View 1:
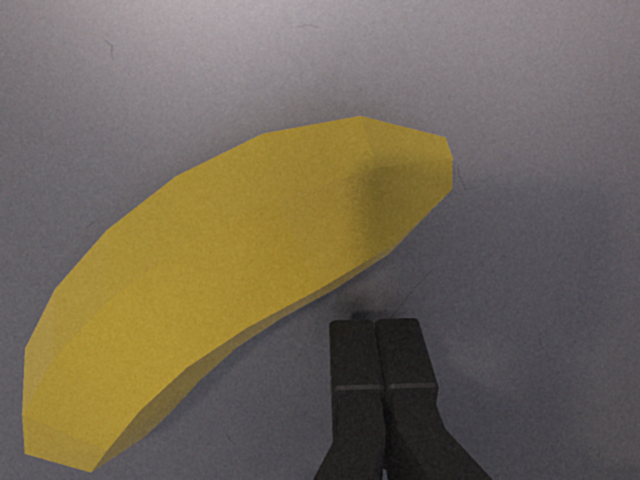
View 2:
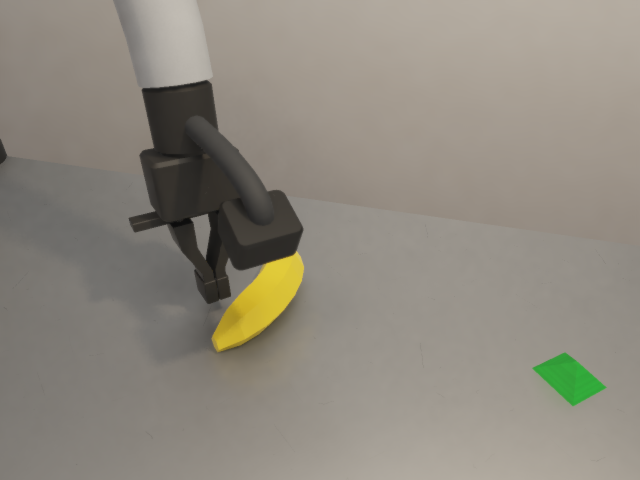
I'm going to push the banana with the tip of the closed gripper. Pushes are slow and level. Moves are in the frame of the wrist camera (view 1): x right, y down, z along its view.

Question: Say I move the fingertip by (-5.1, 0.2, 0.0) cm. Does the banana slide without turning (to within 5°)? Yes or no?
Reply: No

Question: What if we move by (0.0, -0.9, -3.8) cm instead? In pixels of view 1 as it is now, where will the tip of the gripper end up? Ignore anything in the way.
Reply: (405, 367)

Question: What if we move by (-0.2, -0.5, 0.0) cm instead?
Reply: (363, 335)
